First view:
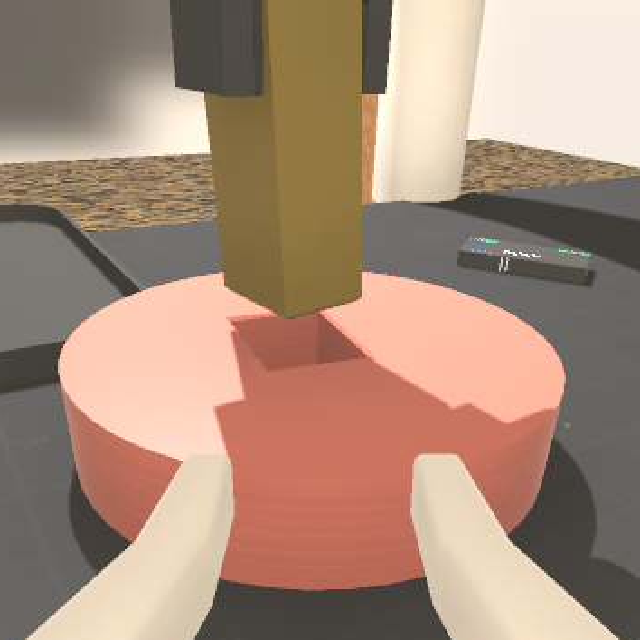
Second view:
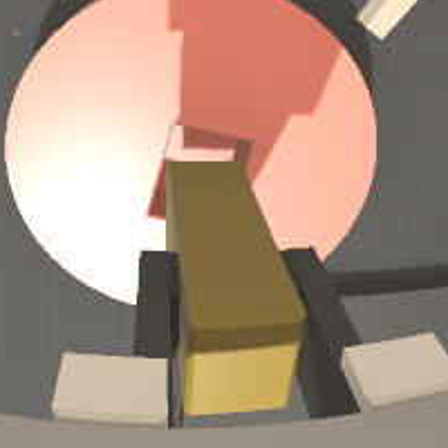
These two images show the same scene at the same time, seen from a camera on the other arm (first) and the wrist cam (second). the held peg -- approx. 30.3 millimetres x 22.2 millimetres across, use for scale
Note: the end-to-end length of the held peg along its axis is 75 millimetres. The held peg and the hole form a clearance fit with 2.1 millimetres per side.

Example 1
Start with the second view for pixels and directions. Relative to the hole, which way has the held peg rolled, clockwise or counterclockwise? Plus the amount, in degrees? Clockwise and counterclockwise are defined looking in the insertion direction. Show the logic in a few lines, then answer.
Across its tip, its midline runs from (169, 201) to (233, 200)
Matched to the hole, that would run from (170, 195) to (231, 206)
So it's rolled about 13° counterclockwise
Answer: Counterclockwise, 13°
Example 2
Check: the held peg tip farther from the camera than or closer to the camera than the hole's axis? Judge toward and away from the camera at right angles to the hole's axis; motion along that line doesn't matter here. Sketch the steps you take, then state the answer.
The second view: tip at (201, 201), hole at (200, 180)
The first view: tip at (291, 296), hole at (296, 335)
Let g be the gap along the axis, d the offset away from the second view's camera, and s the offset to the right in the second view
s ≈ -0.4 mm
In the second view it looks 6.8 mm out along the axis: 0.44 g + 0.9 d = 6.8
In the first view it looks 10.1 mm out along the axis: 0.92 g + 0.28 d - 0.26 s = 10.1
Solving: g = 10.1 mm, d = 2.6 mm
Answer: Farther
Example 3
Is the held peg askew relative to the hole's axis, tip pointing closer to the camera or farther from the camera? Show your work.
Tip at (201, 201)
50 mm back along its center line: (225, 300)
If it were straight, that would be at (215, 294)
The difference has a component of 7.6 px farther from the camera
At about 3.13 px/mm, that's 7.6 / 3.13 = 2.4 mm
Its tail end leans asin(2.4 / 50) = 3° that way, so its tip points closer to the camera
Answer: Closer
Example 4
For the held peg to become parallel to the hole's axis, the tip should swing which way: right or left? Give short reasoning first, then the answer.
Tip at (201, 201)
50 mm back along its center line: (225, 300)
If it were straight, that would be at (215, 294)
The difference has a component of 8.8 px right
At about 4.31 px/mm, that's 8.8 / 4.31 = 2.0 mm
Its tail end leans asin(2.0 / 50) = 2° that way, so its tip points left
Answer: Right
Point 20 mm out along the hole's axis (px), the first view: (297, 260)
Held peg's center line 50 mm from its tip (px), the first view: (278, 75)
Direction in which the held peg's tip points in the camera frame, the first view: [0.03, 0.86, 0.51]
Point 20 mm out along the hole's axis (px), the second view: (204, 208)
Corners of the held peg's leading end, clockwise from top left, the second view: (171, 162), (235, 162), (230, 235), (168, 237)
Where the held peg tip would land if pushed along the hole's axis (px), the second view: (199, 187)
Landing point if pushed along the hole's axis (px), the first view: (290, 332)
